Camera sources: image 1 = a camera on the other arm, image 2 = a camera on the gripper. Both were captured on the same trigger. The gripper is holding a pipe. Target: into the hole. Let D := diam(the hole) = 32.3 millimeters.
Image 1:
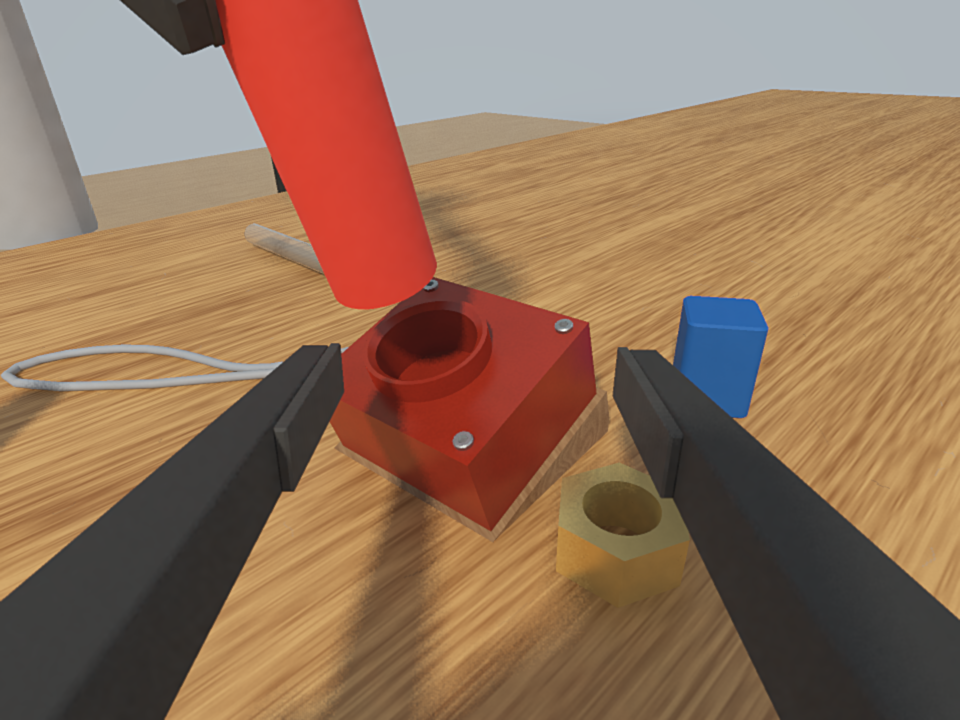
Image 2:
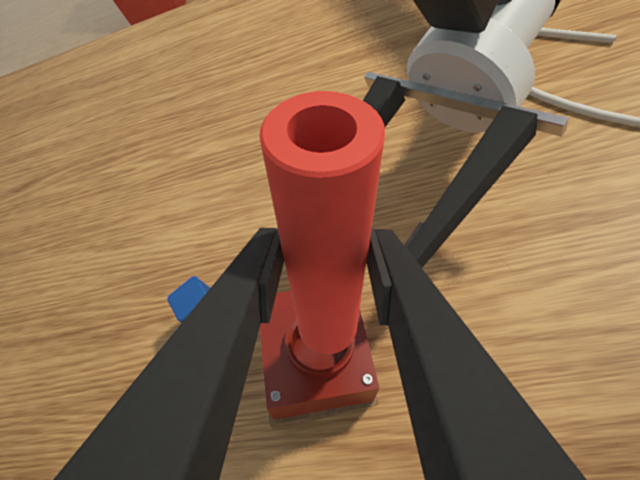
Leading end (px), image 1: [384, 276]
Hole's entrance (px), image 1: [424, 338]
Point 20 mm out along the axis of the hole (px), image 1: [405, 285]
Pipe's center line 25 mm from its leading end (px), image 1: [353, 192]
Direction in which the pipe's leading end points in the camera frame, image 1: [0.22, 0.73, 0.65]
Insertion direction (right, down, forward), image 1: [0.22, 0.71, 0.67]
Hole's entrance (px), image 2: [319, 339]
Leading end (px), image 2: [327, 325]
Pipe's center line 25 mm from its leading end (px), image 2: [326, 304]
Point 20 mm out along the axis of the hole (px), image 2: [319, 325]
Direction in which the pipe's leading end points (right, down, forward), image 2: [0.03, 0.55, 0.83]
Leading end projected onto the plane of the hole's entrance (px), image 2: [327, 342]
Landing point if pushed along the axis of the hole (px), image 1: [410, 343]

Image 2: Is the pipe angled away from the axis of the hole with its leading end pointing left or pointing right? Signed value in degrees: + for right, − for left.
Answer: +1

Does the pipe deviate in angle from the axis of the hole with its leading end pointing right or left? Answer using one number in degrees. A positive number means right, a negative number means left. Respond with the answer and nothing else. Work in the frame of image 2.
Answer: +1

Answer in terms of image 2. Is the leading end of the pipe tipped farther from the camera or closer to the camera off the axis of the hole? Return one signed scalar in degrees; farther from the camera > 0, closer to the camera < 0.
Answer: +1

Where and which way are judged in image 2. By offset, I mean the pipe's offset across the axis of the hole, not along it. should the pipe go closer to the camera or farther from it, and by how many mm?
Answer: farther from the camera, 1.7 mm

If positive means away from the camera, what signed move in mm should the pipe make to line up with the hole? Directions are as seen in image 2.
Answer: +1.7 mm

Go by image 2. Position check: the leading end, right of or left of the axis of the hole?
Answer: Right

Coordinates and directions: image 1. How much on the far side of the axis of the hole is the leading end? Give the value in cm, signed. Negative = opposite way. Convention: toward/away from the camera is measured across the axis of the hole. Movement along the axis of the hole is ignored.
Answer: -0.02
